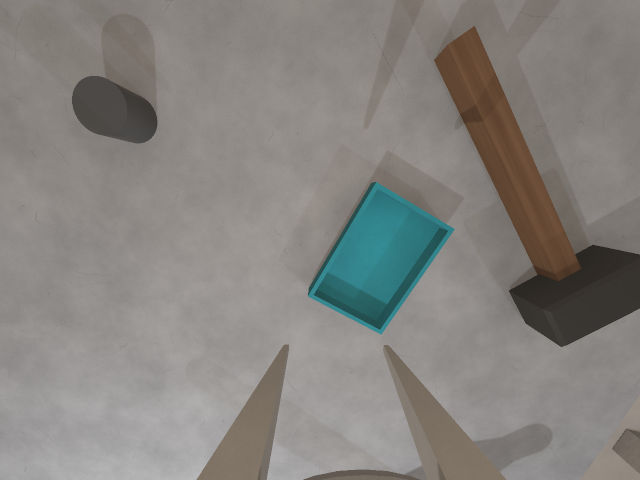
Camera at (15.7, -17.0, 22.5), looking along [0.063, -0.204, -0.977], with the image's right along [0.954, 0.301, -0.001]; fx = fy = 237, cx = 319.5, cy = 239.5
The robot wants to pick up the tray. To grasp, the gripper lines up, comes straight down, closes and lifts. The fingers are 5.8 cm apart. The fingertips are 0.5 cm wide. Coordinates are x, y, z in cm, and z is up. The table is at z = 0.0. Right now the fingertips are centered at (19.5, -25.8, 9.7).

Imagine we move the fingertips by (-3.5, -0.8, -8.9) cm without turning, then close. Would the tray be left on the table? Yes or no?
No
